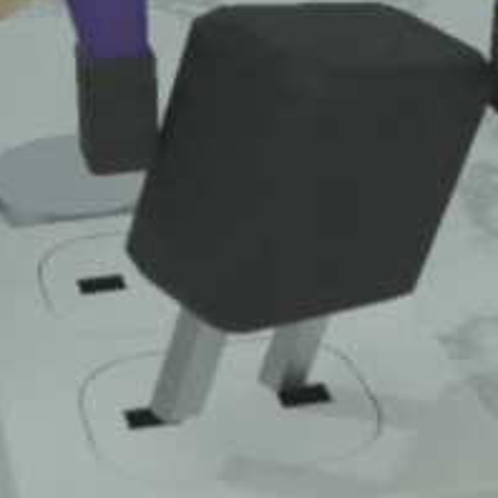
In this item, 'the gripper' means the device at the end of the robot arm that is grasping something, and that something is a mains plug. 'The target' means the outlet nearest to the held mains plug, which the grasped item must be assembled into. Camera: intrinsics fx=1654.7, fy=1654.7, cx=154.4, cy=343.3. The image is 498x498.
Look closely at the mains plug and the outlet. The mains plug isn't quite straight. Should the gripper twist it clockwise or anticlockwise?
clockwise
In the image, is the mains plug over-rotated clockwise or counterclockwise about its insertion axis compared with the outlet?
counterclockwise
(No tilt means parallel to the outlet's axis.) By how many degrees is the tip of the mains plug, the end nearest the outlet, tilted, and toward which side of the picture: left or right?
17° to the left
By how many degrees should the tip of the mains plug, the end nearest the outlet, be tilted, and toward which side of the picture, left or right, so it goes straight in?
17° to the right
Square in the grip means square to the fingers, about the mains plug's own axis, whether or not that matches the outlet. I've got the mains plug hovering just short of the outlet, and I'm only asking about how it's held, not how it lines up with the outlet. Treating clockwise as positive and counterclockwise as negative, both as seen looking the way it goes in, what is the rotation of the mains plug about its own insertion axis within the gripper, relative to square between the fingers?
-31°
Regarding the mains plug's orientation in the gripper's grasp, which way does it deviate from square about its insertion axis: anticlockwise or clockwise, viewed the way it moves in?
Anticlockwise
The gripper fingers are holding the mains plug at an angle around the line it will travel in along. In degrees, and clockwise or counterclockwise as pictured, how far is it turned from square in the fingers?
31 degrees, counterclockwise
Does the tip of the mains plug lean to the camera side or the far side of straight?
It leans to the camera side, by 4°.
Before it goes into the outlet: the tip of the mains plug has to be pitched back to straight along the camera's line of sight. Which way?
Away from the lens
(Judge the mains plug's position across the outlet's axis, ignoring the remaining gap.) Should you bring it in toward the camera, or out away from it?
Out away from it
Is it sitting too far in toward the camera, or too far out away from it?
Too far in toward the camera
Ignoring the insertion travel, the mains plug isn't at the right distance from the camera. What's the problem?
It's too close to the camera.
